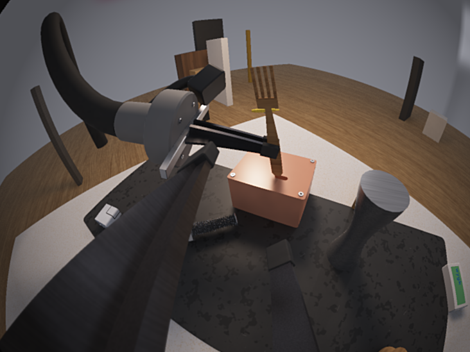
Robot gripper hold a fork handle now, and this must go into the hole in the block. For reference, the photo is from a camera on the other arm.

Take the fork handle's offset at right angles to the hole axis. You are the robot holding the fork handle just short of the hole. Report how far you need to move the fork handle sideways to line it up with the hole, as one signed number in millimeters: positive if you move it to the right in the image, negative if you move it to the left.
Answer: +4 mm
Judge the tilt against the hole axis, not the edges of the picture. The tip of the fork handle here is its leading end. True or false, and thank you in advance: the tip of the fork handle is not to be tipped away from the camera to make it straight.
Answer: True
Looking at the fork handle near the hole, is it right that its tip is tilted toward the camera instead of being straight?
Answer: No
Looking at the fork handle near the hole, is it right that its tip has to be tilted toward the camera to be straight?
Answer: Yes
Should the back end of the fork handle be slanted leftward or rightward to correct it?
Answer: It should be slanted rightward.
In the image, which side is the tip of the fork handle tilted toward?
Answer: Right
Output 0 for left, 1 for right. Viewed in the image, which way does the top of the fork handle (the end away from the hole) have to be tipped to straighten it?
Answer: 1
